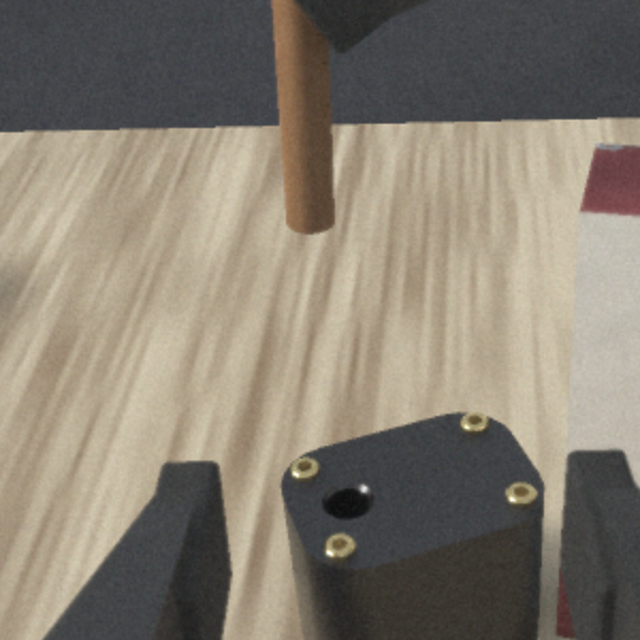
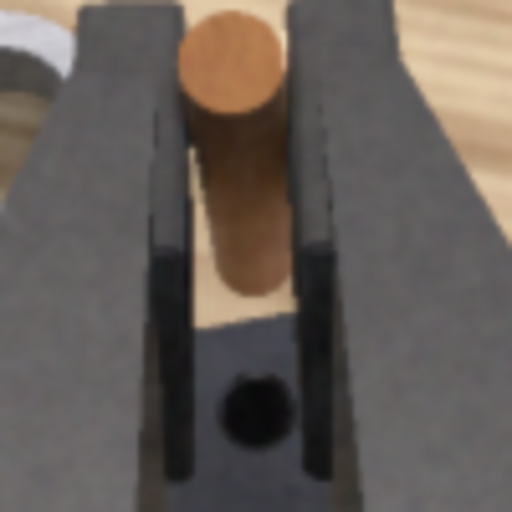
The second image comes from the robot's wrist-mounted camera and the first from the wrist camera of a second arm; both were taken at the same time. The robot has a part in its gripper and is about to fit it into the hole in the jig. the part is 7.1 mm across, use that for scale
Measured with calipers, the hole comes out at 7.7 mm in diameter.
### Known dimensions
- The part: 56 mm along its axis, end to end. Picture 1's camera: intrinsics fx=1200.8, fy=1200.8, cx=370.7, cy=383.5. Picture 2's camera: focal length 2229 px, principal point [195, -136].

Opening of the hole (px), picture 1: [348, 500]
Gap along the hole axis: 56.3 mm
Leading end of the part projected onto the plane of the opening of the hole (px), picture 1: [340, 502]
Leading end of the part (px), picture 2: [254, 258]
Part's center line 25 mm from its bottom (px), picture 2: [245, 184]
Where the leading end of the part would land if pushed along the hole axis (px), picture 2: [255, 398]
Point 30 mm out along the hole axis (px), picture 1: [334, 364]
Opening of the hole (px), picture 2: [256, 411]
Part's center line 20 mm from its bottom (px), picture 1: [304, 92]
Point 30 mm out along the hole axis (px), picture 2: [255, 345]
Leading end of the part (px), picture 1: [310, 221]
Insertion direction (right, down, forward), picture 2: [0.03, 0.44, 0.90]
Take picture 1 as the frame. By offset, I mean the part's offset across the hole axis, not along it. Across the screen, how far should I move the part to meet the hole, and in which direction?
1.4 mm to the right
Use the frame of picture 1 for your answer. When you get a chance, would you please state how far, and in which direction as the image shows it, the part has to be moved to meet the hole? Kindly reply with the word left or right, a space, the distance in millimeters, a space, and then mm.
right 1.4 mm
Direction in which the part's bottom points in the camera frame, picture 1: [0.01, 0.77, 0.64]
